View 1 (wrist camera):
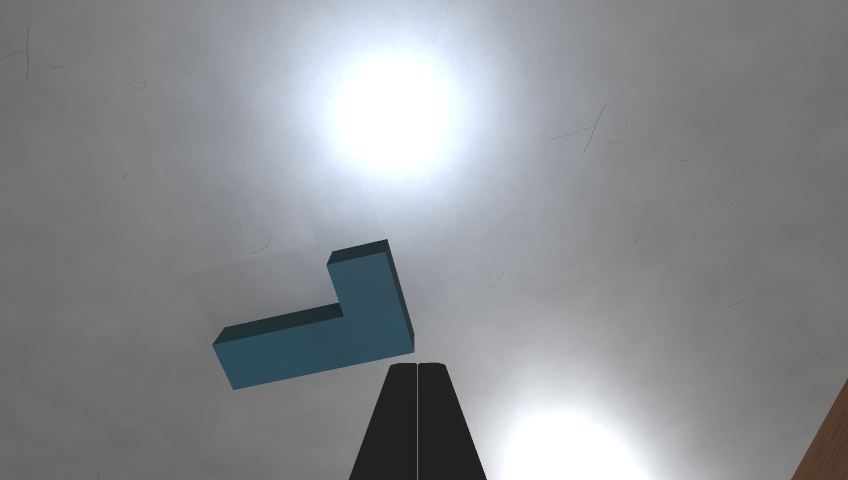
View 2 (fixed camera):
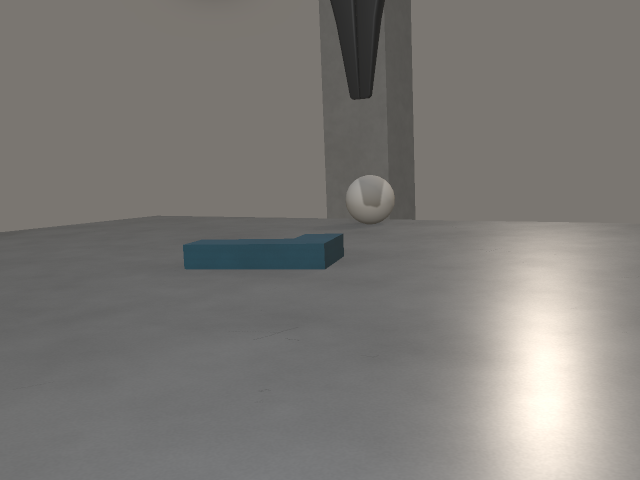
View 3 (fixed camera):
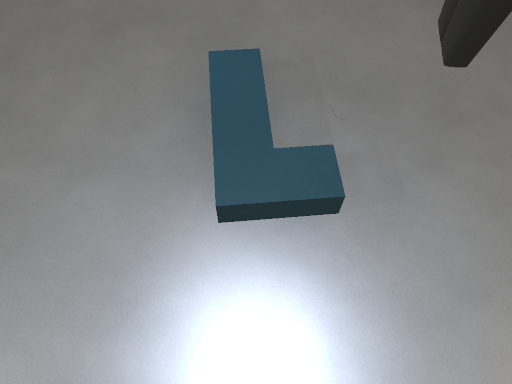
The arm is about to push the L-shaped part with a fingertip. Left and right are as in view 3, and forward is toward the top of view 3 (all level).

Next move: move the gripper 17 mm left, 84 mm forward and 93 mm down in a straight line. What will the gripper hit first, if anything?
Nothing
